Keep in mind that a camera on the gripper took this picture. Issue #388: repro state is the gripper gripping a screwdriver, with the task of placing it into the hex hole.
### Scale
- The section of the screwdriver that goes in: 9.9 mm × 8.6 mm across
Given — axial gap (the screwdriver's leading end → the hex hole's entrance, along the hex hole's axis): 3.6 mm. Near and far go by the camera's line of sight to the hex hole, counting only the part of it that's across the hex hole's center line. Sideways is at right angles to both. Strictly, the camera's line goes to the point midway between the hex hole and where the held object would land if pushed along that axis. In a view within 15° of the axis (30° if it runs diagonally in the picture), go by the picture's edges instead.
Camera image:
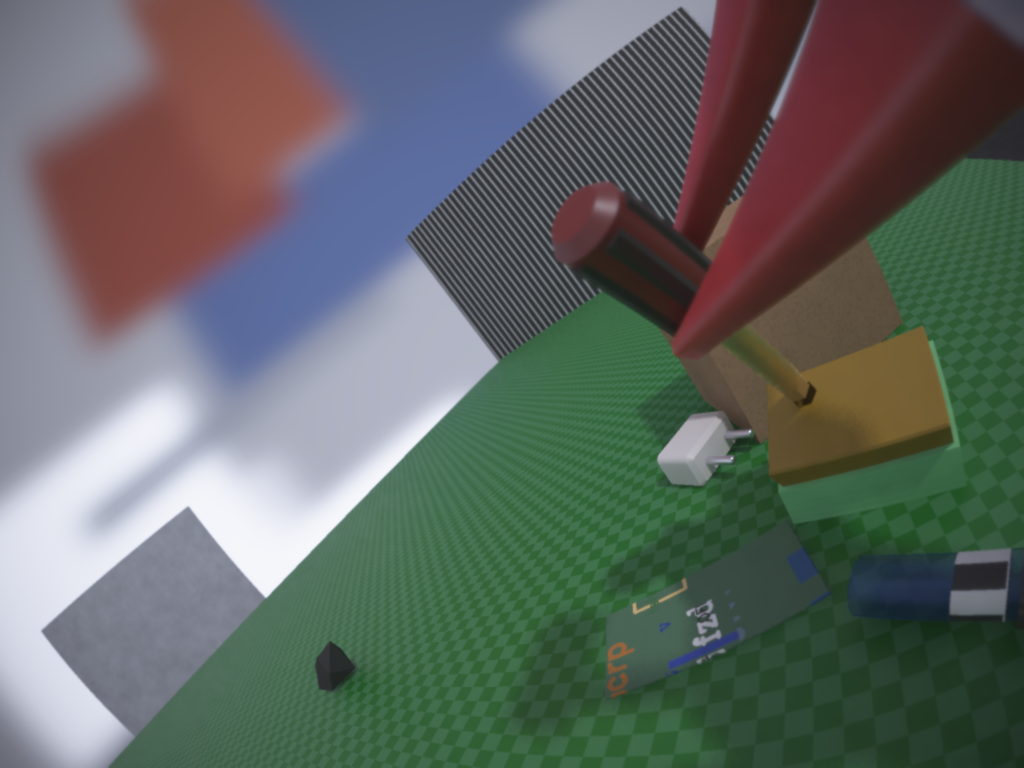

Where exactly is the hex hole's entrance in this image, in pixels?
(803, 394)

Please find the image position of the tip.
(797, 389)

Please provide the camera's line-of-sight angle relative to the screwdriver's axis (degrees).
29.7

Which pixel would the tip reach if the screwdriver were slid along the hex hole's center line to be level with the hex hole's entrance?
(801, 394)

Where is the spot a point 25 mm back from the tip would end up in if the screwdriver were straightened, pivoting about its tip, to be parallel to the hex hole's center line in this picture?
(766, 353)

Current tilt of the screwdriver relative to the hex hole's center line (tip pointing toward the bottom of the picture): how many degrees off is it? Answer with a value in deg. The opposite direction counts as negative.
-3.7

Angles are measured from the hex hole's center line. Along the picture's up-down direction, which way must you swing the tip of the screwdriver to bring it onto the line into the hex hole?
Downward

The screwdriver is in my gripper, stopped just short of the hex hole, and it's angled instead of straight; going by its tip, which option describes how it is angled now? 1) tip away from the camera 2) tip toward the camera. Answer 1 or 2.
1

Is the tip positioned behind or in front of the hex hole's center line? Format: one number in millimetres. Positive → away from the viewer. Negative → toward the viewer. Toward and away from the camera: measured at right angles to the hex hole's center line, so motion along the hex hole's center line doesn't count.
0.8

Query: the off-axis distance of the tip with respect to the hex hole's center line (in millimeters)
0.9
